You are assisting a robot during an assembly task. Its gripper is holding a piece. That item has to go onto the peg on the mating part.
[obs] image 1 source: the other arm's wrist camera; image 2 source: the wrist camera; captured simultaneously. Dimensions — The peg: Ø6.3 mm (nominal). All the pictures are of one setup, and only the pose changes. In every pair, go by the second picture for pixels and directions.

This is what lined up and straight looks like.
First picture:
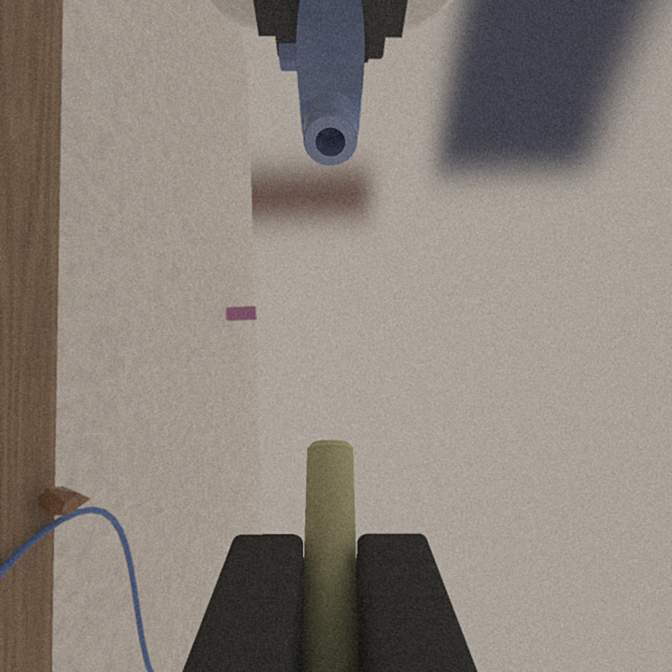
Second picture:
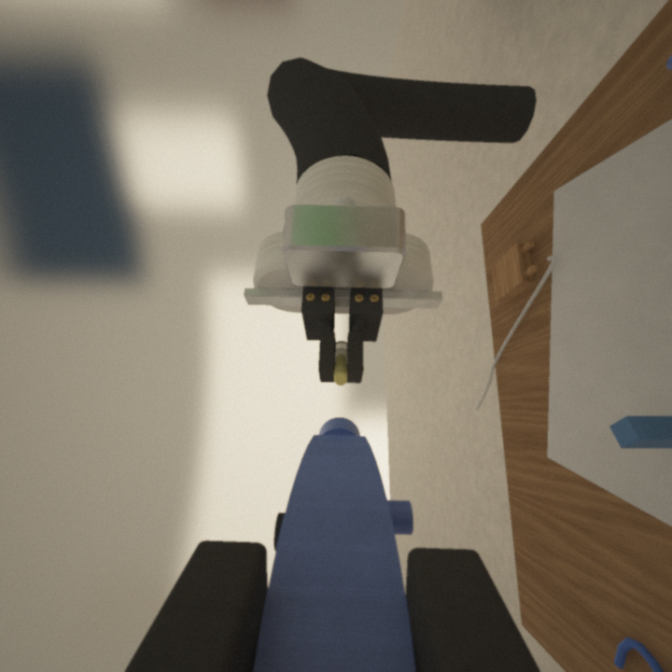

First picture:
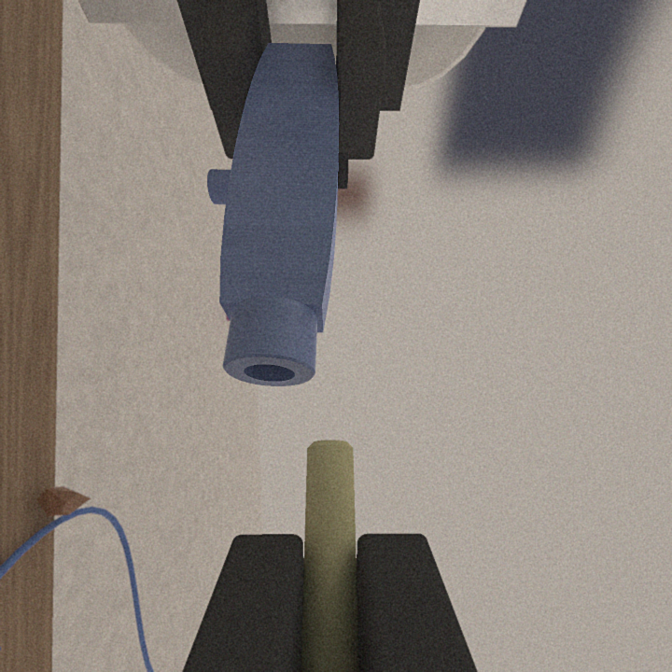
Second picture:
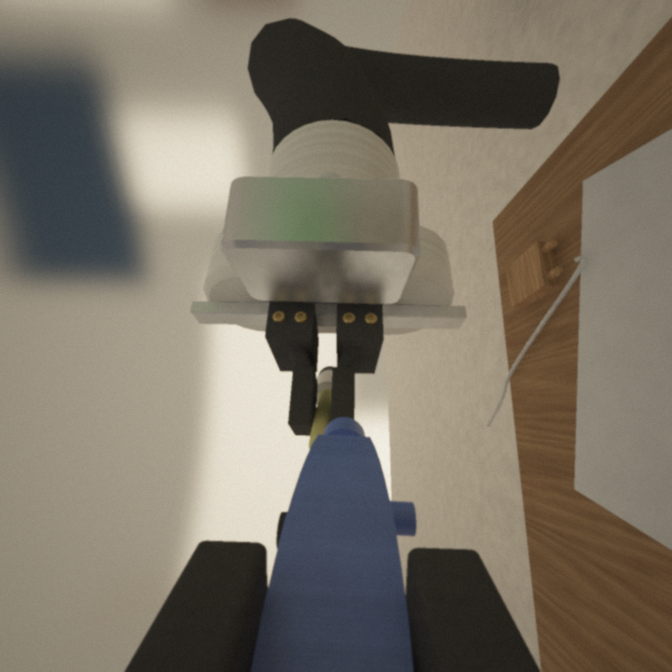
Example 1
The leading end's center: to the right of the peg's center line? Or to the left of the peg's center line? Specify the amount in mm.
Right, 7.3 mm
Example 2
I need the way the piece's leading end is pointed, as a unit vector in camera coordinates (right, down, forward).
[0.05, -0.14, 0.99]

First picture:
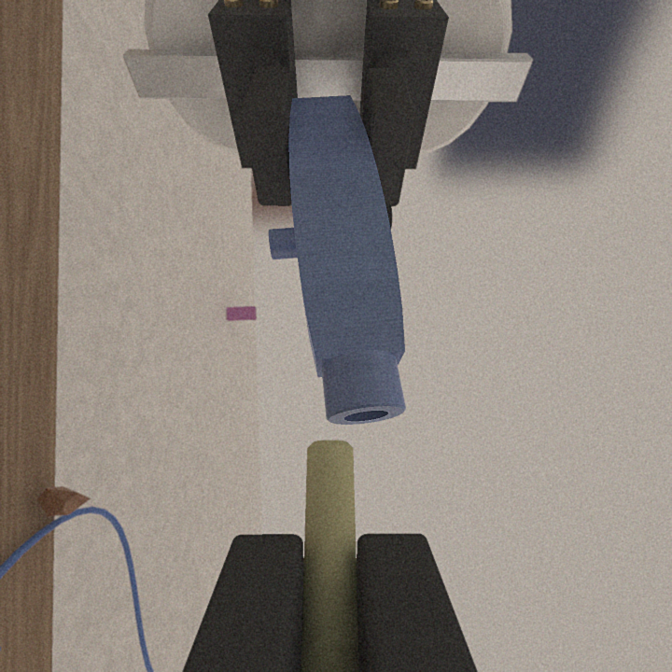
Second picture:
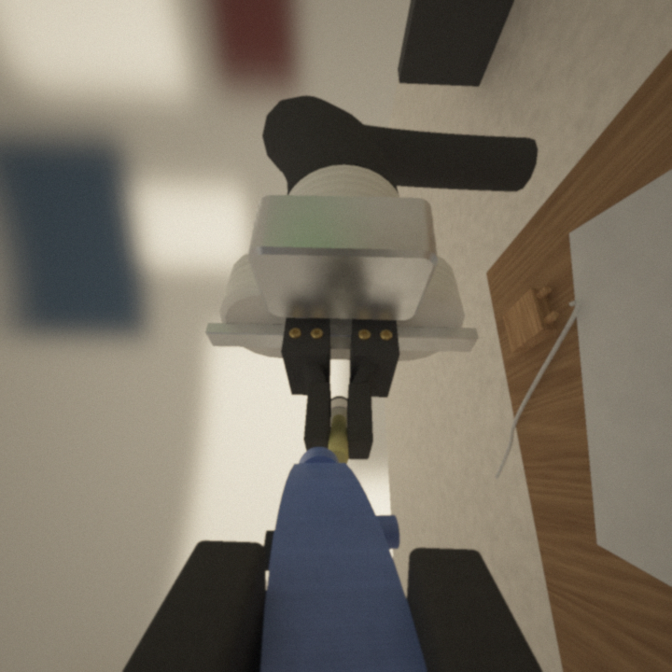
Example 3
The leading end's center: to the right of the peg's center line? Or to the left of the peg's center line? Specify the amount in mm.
Left, 5.1 mm
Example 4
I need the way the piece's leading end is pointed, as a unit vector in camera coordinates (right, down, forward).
[-0.08, 0.02, 1.00]

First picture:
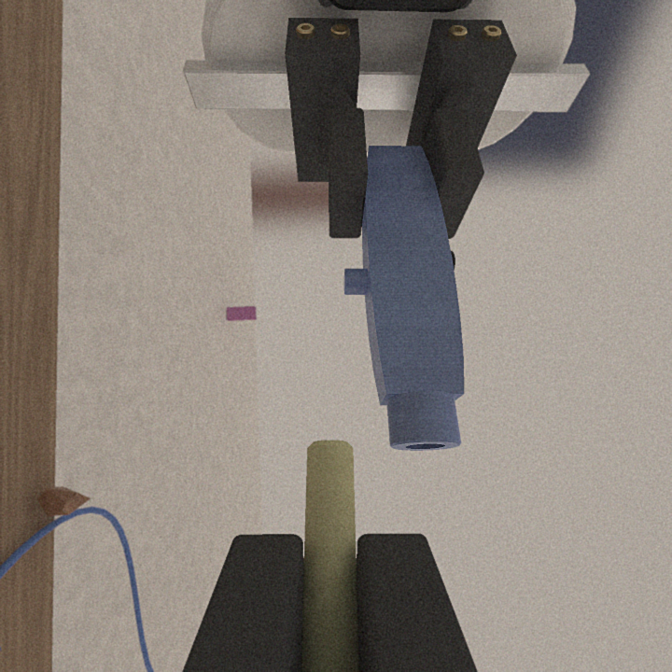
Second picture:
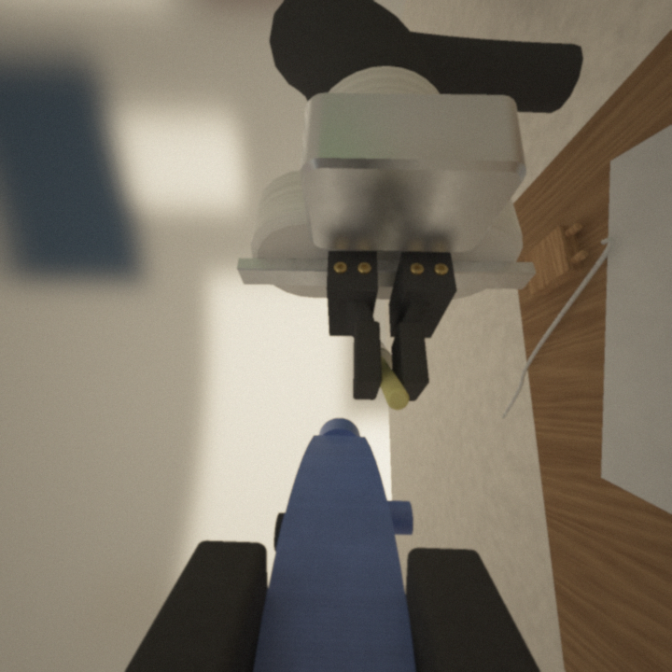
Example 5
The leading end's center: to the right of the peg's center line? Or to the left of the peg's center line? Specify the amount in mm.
Left, 18.0 mm
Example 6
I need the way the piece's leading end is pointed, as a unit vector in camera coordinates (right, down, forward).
[0.02, -0.14, 0.99]
